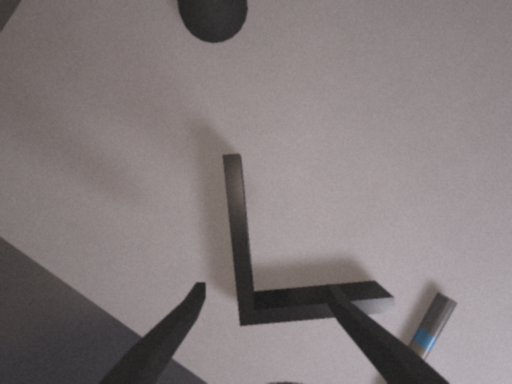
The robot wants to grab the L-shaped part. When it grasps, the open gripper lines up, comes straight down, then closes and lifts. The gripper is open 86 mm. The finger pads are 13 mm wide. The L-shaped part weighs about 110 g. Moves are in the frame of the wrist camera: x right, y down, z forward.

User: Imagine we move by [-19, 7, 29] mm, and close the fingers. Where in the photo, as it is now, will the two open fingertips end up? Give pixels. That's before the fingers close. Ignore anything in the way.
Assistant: [191, 283] and [291, 284]

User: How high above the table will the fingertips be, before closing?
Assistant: 36 mm

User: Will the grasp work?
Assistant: No.

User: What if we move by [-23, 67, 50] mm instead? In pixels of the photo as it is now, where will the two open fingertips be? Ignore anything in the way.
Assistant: [194, 335] and [284, 337]

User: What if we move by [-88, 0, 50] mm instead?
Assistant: [125, 266] and [216, 267]
